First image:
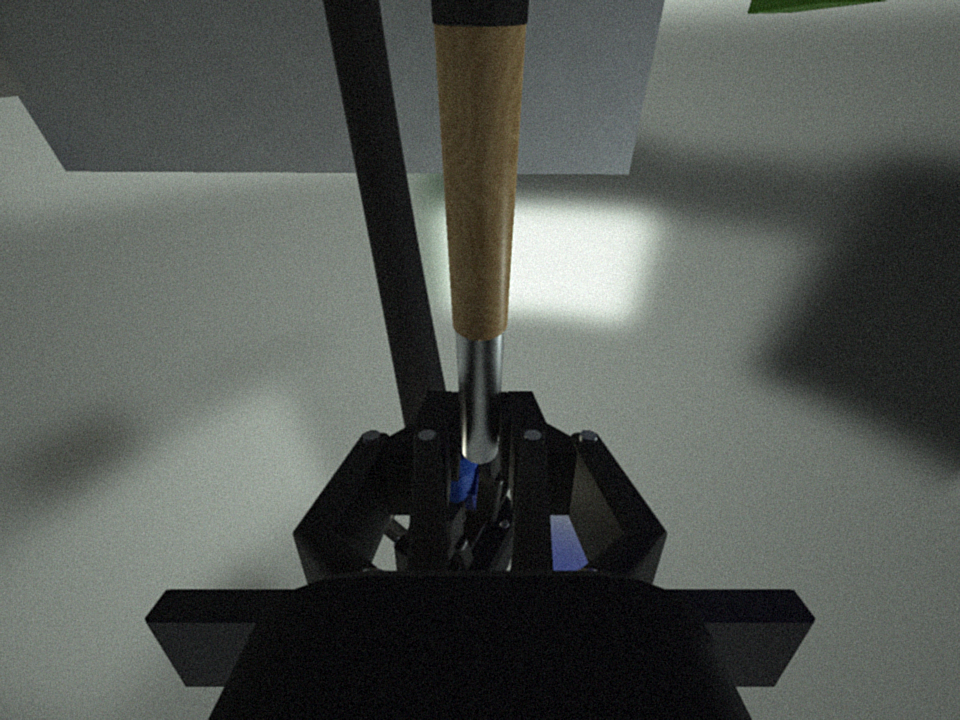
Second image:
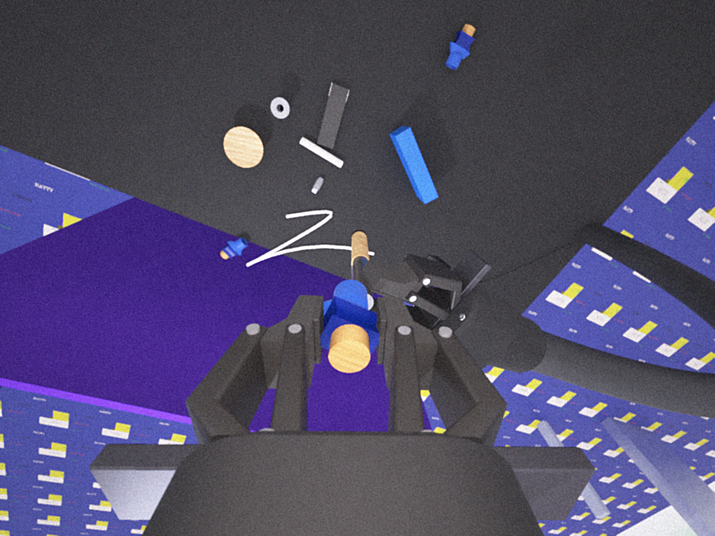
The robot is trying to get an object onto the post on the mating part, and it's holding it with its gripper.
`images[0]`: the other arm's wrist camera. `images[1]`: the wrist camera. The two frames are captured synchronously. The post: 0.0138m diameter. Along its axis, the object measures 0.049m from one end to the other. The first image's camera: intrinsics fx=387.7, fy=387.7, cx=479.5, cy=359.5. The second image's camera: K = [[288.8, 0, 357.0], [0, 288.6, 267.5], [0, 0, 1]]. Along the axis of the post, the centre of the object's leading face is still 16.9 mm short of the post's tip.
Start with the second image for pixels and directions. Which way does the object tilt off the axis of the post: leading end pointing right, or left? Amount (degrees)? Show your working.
Leading end at [350, 294]
30 mm back along its center line: [349, 327]
If it were straight, that would be at [349, 327]
The difference has a component of 0.0 px right
At about 2.2 px/mm, that's 0.0 / 2.2 = 0.0 mm
Its back end leans asin(0.0 / 30) = 0° that way
Answer: 0°
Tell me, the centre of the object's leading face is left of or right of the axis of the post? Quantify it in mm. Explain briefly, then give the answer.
Leading end at [350, 294], post at [362, 302]
Gap along the axis ≈ 16.9 mm
Pushed straight on, it lands at [350, 280]
Its miss has a component of 11.2 px left
Scale that way ≈ 1.63 px/mm
Offset = 11.2 / 1.63 = 6.9 mm
Answer: 6.9 mm left
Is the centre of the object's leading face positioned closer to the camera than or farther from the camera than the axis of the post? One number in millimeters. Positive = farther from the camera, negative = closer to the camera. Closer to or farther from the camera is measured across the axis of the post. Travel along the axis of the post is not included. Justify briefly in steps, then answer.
The second image: leading end at [350, 294], post at [362, 302]
The first image: leading end at [457, 441], post at [479, 447]
Let g be the gap along the axis, d the offset away from the second image's camera, and s the offset to the right in the second image
s ≈ -6.9 mm
In the second image it looks -4.8 mm out along the axis: 0.53 g + 0.85 d + 0.03 s = -4.8
In the first image it looks -9.7 mm across the axis (right is positive): 0.84 d - 0.53 s = -9.7
Solving: g = 16.8 mm, d = -15.9 mm
Answer: -15.9
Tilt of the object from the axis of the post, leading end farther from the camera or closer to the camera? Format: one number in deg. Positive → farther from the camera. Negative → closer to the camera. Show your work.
Leading end at [350, 294]
30 mm back along its center line: [349, 327]
If it were straight, that would be at [349, 327]
The difference has a component of 0.0 px closer to the camera
At about 1.8 px/mm, that's 0.0 / 1.8 = 0.0 mm
Its back end leans asin(0.0 / 30) = 0° that way
Answer: 0
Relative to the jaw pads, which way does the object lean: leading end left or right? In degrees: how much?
0°
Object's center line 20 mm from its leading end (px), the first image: [459, 465]
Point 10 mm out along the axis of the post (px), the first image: [479, 461]
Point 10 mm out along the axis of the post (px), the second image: [363, 311]
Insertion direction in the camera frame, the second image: [-0.01, -0.42, 0.91]
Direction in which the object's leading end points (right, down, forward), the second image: [-0.01, -0.42, 0.91]
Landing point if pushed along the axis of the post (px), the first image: [456, 417]
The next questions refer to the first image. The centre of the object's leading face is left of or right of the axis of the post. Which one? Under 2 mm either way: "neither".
Left
